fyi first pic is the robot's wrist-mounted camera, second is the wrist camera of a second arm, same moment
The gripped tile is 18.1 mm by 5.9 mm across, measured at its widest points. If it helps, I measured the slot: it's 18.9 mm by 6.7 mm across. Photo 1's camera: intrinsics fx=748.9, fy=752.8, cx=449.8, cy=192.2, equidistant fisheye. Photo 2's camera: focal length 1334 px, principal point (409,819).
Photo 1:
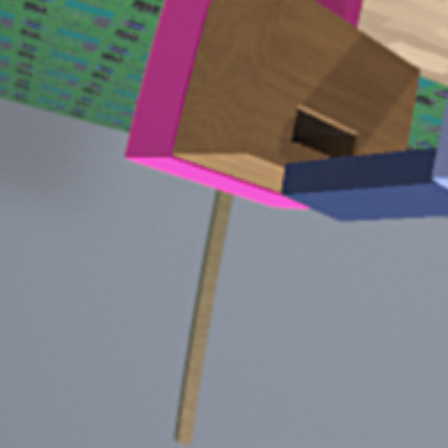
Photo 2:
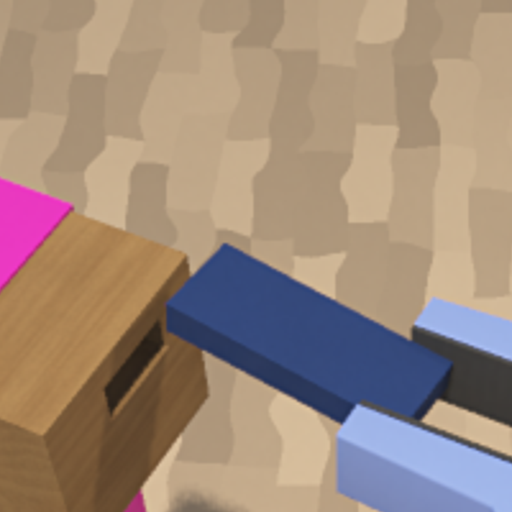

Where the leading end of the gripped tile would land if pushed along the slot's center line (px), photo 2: (153,270)
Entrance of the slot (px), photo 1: (327,137)
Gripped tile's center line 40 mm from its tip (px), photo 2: (397,393)
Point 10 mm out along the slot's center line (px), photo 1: (364,137)
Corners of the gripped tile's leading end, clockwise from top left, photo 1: (284,163), (342,192), (339,221), (279,195)
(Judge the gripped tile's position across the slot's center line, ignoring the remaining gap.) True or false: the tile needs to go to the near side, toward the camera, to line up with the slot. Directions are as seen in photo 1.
False
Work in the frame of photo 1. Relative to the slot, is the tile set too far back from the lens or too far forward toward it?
Too far forward toward the lens, 13 mm.
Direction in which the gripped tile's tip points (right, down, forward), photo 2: [-0.86, -0.49, 0.10]
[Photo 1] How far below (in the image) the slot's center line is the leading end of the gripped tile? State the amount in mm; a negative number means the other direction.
11
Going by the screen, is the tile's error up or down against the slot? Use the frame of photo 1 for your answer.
The error is down on the screen.
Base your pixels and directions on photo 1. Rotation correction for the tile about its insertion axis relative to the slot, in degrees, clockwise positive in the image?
-3
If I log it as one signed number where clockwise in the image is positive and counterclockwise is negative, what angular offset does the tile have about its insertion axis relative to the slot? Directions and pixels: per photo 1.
3°
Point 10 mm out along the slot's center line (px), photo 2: (186,386)
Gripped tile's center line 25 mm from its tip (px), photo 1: (429,185)
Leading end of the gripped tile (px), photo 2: (195,285)
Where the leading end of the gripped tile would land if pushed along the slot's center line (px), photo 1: (281,192)
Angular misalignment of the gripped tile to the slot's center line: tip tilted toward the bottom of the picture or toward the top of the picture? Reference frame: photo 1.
Down
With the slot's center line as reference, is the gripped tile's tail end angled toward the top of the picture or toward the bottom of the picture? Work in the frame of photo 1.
Up
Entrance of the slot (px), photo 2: (137,367)
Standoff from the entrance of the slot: 8 mm
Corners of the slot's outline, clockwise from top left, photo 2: (161,318), (166,346), (112,416), (105,389)
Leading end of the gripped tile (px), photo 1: (312,193)
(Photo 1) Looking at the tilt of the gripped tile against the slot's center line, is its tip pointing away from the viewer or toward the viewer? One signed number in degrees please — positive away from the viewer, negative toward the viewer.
-5
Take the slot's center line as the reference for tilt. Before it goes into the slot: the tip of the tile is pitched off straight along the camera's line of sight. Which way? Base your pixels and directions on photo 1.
Toward the lens
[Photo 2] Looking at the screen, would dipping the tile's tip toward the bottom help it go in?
Yes
